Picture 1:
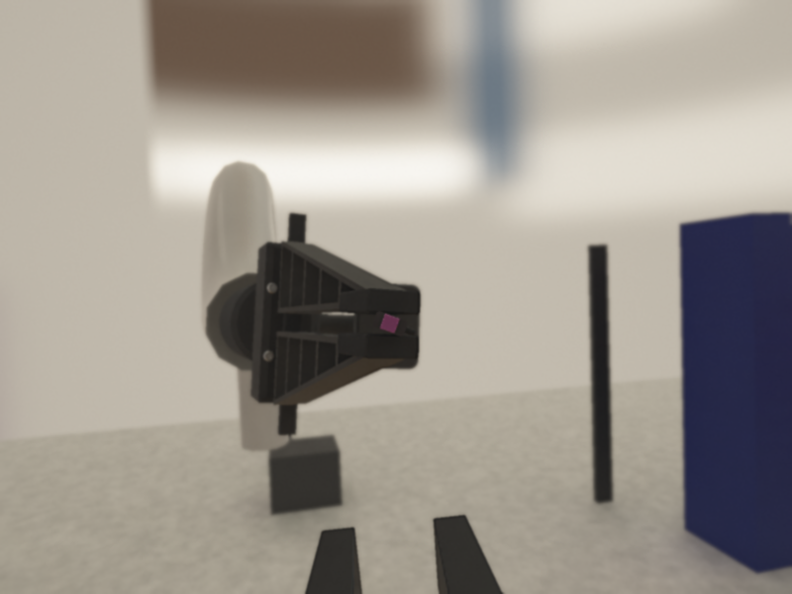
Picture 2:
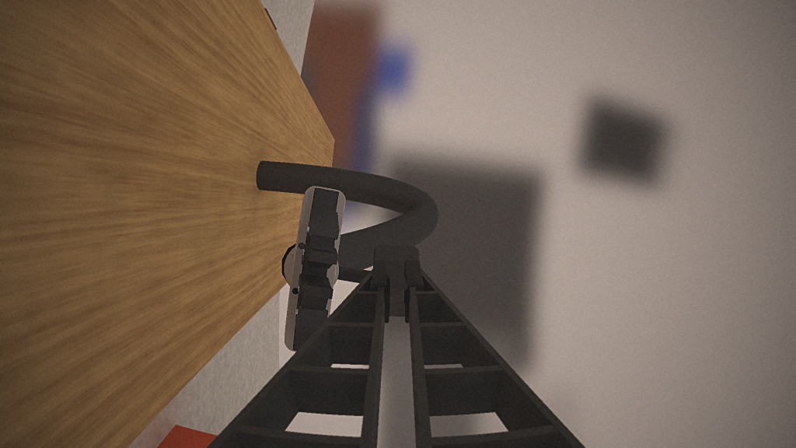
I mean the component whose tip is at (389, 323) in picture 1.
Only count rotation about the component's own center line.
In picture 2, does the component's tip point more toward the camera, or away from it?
Away
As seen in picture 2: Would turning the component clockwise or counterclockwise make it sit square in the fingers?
Clockwise
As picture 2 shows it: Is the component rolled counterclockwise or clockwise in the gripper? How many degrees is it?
18.2° counterclockwise
